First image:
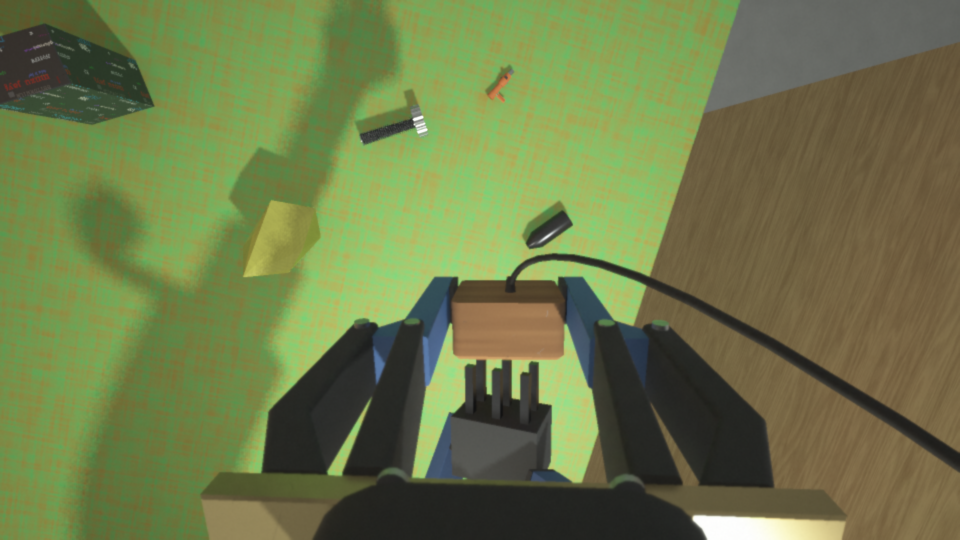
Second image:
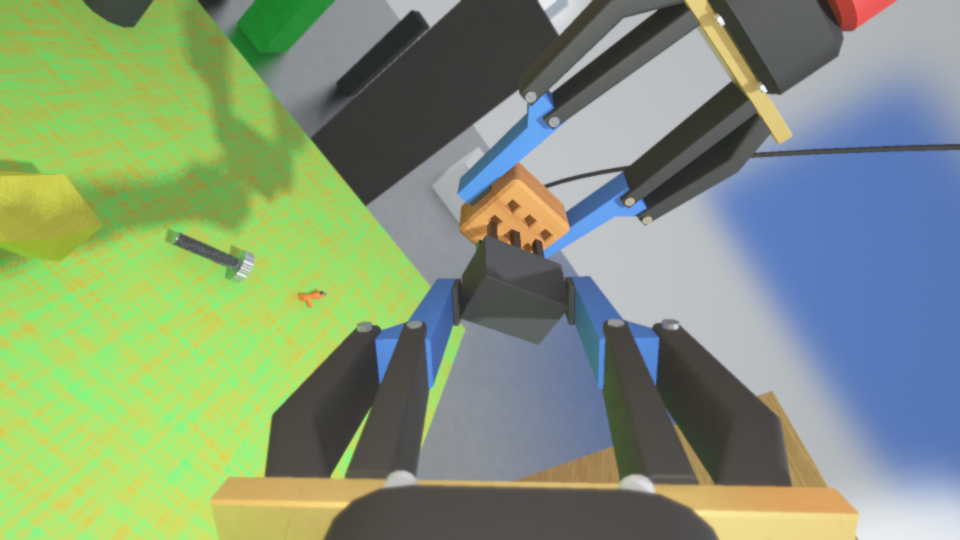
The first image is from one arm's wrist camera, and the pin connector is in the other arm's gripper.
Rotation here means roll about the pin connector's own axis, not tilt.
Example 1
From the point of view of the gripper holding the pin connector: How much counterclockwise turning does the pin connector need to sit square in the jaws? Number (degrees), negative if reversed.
29

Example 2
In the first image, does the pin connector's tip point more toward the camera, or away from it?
toward
